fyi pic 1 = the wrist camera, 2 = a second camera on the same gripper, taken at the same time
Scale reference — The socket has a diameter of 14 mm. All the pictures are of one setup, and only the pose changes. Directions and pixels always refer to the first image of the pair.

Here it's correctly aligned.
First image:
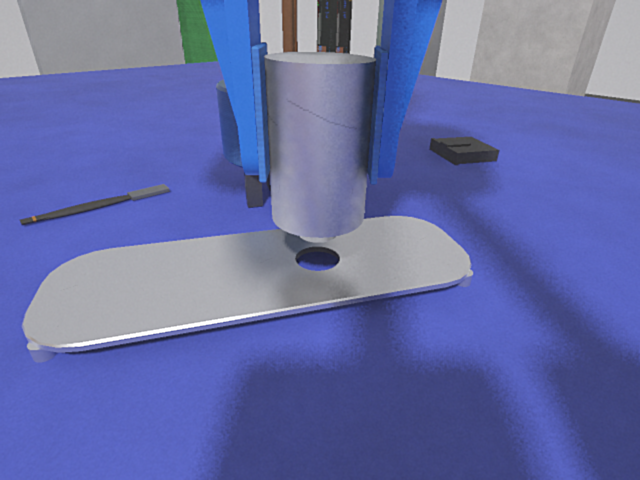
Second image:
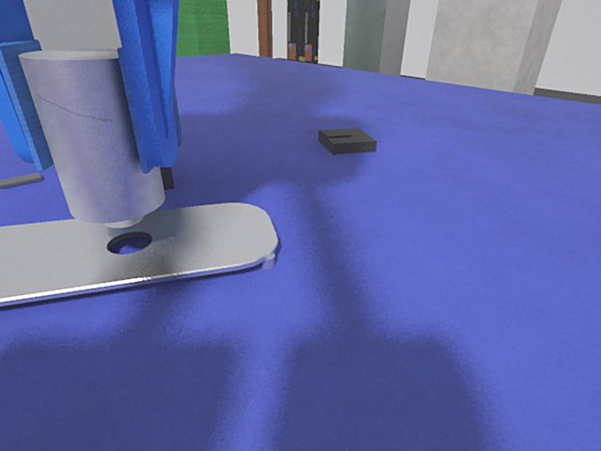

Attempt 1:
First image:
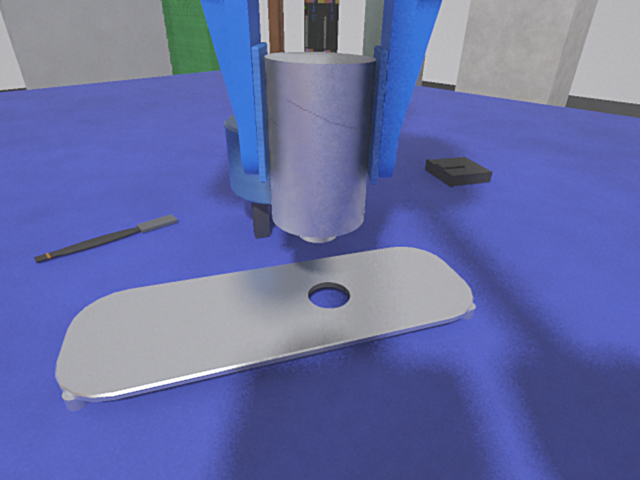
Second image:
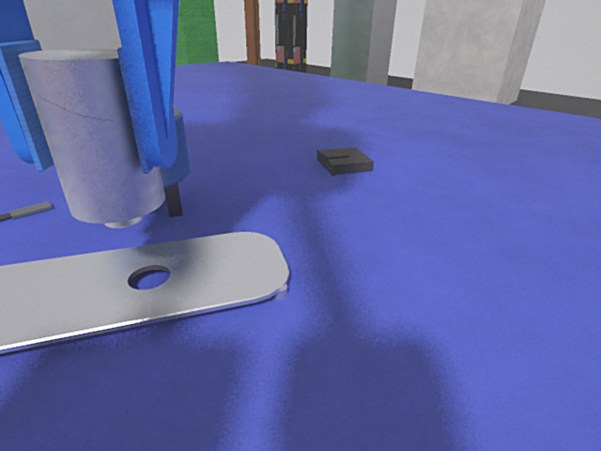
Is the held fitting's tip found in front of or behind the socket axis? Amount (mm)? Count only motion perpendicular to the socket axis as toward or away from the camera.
0 mm

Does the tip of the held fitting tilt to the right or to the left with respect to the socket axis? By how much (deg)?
0°
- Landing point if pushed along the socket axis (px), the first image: (317, 293)
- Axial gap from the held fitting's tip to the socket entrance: 23 mm

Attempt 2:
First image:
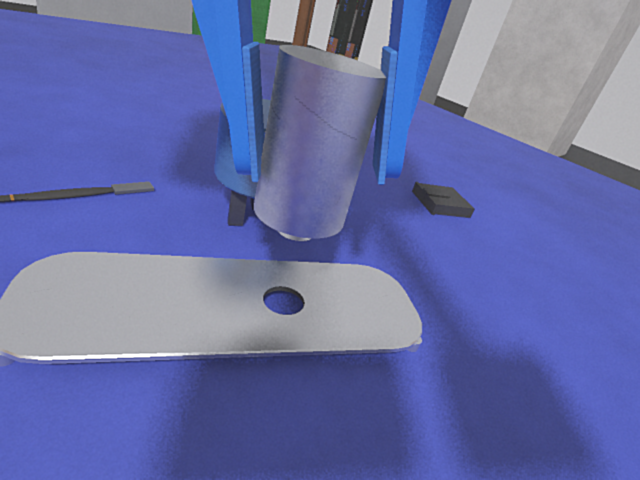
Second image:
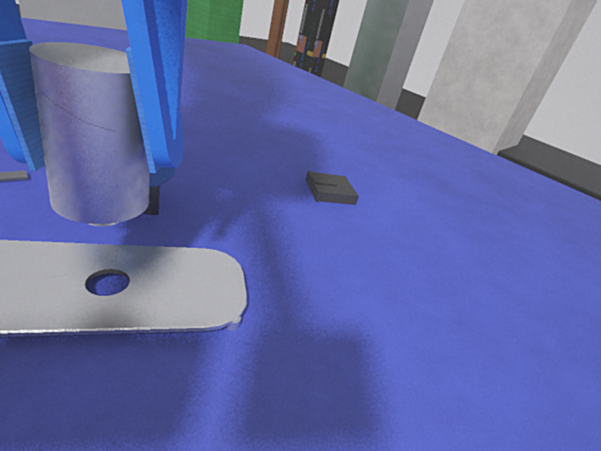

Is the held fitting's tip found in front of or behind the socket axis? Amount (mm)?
2 mm behind

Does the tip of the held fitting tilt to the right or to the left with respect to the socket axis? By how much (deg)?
0°
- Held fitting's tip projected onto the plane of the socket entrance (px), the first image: (280, 295)
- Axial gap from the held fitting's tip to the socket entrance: 26 mm

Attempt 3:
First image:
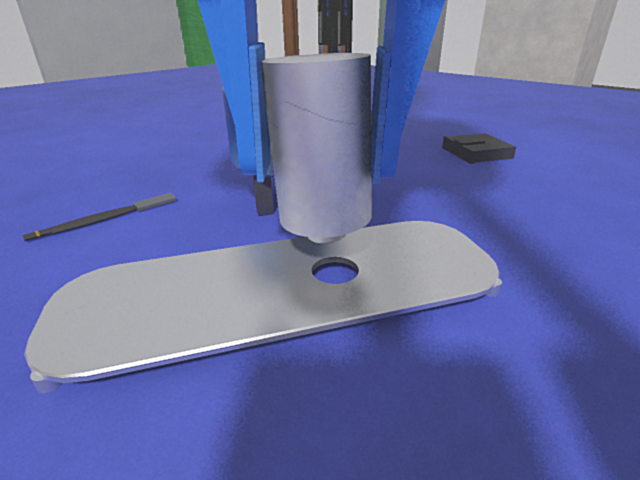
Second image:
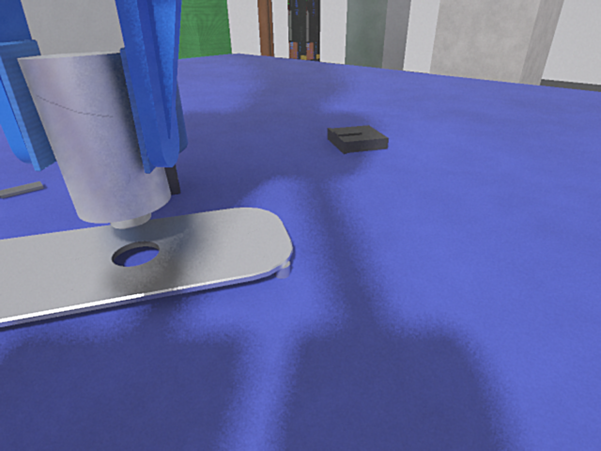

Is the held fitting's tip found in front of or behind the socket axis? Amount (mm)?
7 mm behind

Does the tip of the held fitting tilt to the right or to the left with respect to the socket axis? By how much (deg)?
3° right
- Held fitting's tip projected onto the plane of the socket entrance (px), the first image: (327, 256)
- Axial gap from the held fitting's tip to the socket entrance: 8 mm

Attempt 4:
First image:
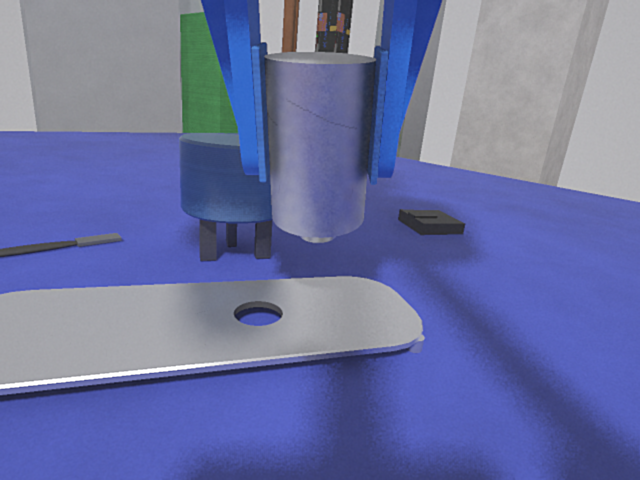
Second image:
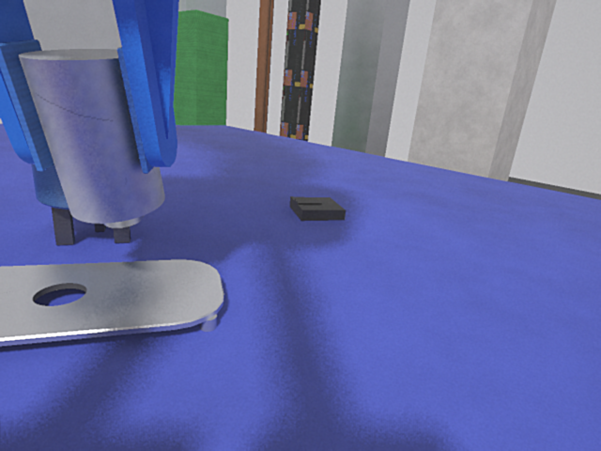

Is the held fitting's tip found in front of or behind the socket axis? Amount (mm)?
11 mm behind

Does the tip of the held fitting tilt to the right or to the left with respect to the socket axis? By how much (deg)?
5° right
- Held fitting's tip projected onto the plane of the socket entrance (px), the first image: (312, 297)
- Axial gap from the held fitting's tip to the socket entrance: 22 mm

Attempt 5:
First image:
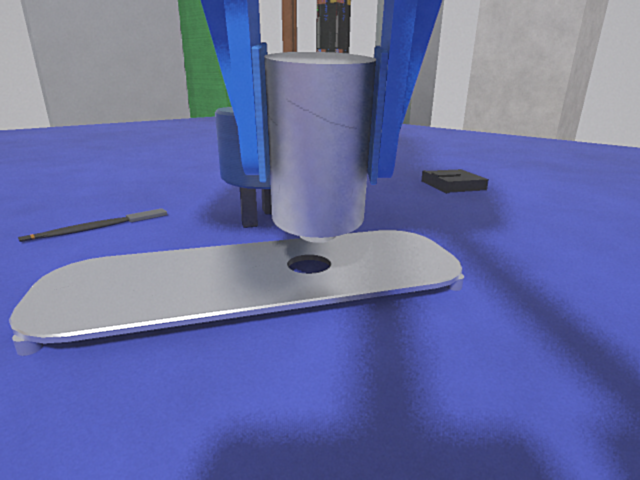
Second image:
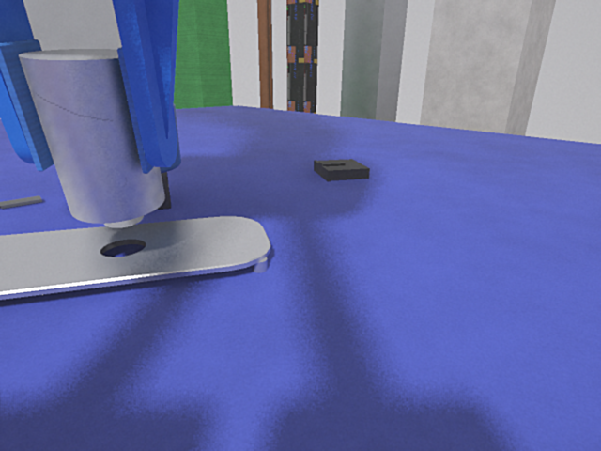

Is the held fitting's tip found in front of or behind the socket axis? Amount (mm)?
2 mm in front

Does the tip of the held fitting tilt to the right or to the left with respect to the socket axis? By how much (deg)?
0°
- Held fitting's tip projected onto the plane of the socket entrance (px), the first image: (317, 266)
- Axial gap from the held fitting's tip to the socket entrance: 11 mm
